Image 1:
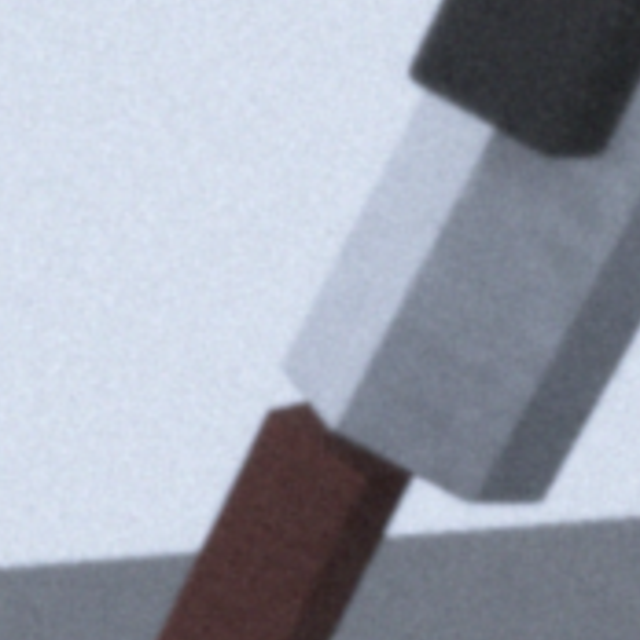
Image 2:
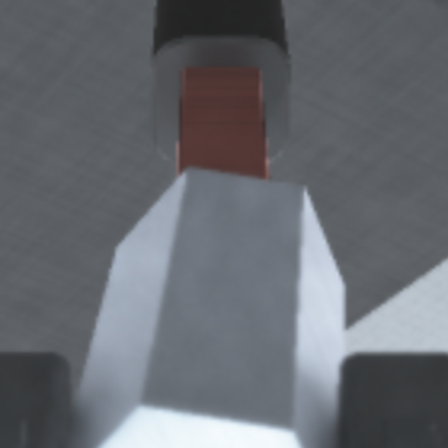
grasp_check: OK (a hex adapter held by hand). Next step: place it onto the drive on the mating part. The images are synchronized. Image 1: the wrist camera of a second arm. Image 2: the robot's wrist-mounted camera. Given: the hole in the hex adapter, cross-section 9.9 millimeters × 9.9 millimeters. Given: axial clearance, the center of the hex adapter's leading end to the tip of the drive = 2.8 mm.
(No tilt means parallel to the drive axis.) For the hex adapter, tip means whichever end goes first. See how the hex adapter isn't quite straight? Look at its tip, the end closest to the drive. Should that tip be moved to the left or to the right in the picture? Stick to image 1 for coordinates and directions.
Right
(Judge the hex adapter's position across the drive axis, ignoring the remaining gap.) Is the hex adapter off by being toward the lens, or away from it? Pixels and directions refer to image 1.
Toward the lens, 1.9 mm.
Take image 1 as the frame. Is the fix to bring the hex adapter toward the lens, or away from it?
Away from the lens, 1.9 mm.
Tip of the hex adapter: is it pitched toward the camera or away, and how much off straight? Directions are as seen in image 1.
Toward, 3.9°
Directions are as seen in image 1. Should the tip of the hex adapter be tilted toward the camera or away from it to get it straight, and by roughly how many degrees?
Away from the camera, 3.9°
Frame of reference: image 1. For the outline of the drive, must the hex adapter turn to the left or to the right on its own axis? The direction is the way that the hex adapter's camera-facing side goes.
left
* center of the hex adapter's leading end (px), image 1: (408, 436)
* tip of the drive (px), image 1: (345, 436)
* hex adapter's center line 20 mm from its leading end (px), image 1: (540, 193)
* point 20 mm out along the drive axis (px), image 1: (464, 197)
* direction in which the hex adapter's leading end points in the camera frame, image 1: [-0.44, 0.88, 0.20]
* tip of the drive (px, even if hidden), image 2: (225, 292)
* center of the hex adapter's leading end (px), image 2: (230, 264)
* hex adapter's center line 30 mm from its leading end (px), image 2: (207, 444)
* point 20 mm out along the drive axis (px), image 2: (227, 406)
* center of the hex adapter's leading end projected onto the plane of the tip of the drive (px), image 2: (230, 250)
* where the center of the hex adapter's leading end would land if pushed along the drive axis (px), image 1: (392, 469)
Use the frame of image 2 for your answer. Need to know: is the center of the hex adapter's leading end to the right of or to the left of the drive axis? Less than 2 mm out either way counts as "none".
none
